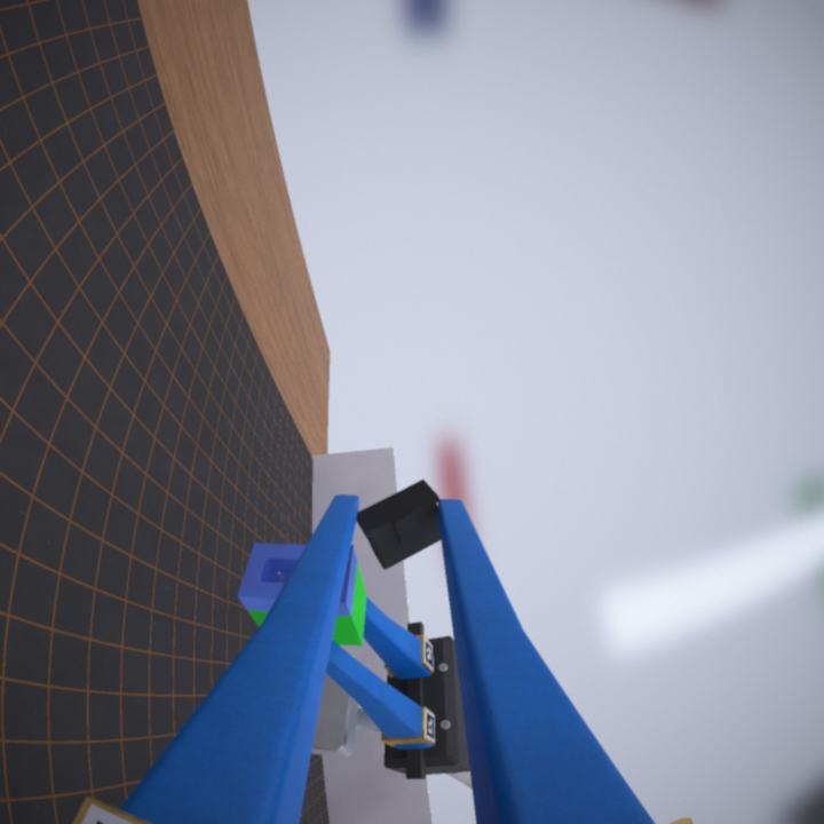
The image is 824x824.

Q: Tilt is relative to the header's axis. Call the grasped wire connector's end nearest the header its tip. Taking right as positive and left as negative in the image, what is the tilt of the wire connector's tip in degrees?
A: 8.1°

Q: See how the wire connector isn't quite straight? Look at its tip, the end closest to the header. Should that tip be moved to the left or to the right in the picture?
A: Left

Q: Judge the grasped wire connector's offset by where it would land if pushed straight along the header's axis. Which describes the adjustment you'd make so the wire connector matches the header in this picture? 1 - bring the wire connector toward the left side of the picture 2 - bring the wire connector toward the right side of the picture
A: 1

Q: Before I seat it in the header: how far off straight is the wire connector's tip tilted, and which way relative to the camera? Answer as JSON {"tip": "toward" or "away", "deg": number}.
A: {"tip": "toward", "deg": 2.7}

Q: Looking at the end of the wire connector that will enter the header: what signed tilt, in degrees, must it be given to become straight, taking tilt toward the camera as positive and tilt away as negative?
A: -2.7°

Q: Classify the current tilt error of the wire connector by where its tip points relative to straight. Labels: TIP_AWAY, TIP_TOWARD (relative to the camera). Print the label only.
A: TIP_TOWARD

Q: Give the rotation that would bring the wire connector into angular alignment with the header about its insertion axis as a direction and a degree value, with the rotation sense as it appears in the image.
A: clockwise 27.3 deg

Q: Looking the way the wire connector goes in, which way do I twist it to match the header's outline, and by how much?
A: Clockwise, 27.3°

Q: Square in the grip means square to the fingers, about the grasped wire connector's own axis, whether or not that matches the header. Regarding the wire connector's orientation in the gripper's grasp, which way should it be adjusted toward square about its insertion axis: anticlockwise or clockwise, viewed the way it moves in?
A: Clockwise

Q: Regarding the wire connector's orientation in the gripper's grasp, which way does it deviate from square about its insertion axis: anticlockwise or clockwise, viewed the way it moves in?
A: Anticlockwise

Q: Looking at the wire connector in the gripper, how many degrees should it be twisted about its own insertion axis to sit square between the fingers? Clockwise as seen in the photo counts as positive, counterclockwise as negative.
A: 27.3°
